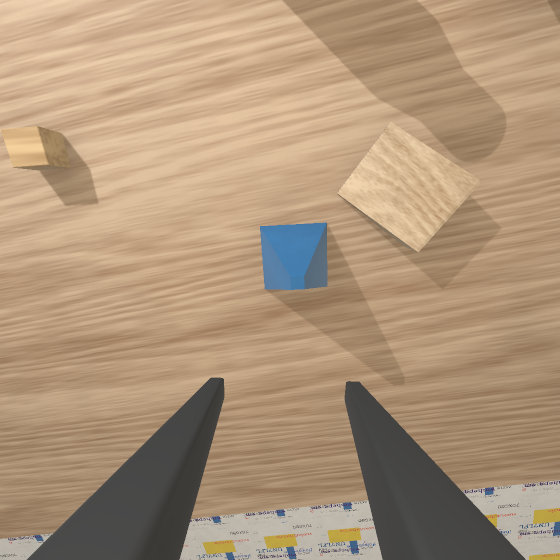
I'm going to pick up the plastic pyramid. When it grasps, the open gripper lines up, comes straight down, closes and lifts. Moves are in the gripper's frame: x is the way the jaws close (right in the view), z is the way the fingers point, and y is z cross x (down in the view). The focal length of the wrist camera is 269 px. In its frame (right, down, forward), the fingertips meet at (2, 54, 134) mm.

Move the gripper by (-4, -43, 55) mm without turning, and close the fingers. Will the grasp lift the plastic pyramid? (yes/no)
yes
